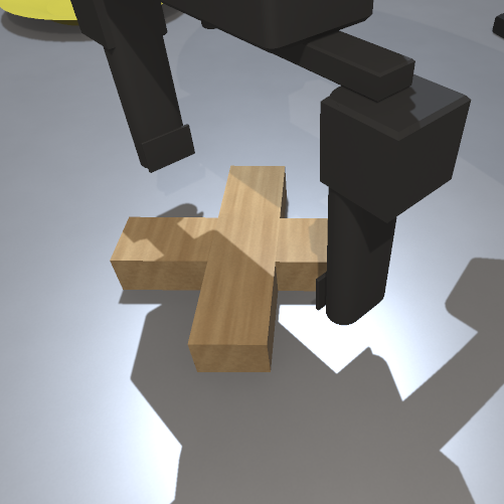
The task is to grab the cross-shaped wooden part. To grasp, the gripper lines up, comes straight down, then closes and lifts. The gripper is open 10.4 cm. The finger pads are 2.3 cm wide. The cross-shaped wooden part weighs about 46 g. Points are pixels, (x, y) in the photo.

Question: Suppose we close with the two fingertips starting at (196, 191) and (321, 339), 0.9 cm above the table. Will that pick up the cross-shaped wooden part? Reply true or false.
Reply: true
